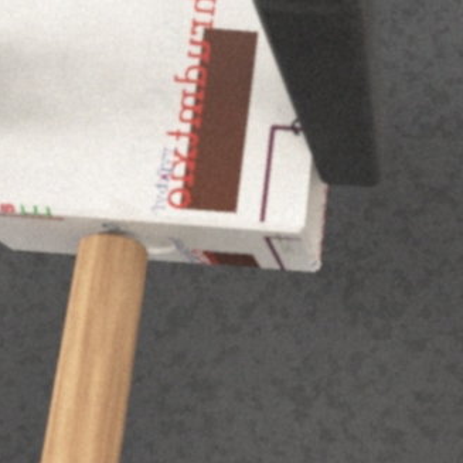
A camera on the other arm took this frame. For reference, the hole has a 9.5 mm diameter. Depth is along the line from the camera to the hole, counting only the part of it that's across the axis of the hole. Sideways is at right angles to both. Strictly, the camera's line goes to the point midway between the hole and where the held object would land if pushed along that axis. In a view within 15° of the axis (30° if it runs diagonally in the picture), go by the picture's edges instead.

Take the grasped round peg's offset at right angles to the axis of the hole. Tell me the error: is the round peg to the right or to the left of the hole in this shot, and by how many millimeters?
To the left, 2.5 millimeters

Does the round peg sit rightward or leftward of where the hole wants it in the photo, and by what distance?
Leftward, 2.5 mm

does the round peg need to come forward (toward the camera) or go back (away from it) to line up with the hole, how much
back, 2.0 mm

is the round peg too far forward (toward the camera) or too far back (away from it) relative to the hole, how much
too far forward, 2.0 mm

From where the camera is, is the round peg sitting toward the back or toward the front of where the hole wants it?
front

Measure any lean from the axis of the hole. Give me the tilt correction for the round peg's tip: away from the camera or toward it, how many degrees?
Toward the camera, 10°

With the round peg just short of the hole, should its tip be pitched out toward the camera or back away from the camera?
Out toward the camera
